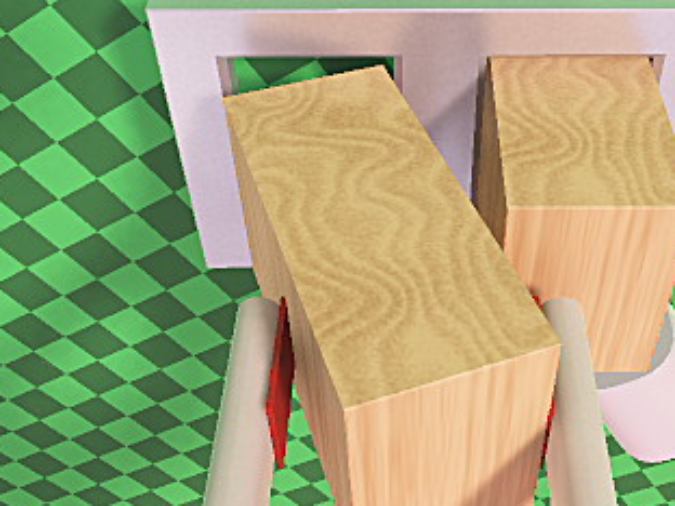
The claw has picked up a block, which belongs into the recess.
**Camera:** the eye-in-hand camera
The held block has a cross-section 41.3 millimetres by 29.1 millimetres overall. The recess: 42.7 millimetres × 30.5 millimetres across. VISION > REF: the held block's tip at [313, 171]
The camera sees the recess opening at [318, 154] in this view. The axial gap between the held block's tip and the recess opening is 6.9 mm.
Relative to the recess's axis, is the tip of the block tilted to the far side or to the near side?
far side
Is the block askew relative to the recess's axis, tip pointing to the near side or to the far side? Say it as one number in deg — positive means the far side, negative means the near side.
4.7
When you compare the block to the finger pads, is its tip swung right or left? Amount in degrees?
left, 20.4°
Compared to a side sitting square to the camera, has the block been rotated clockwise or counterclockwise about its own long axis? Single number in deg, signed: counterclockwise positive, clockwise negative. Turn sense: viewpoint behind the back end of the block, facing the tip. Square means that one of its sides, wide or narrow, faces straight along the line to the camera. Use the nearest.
-15.0
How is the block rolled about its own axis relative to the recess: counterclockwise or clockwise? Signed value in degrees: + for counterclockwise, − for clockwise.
-0.1
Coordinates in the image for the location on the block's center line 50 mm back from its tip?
[402, 363]
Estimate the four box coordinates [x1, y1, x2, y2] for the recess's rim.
[225, 62, 396, 232]
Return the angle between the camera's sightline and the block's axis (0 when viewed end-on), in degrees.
40.3°
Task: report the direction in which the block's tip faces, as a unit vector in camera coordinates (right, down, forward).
[-0.35, -0.65, 0.67]
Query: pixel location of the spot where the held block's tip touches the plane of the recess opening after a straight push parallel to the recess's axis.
[315, 149]
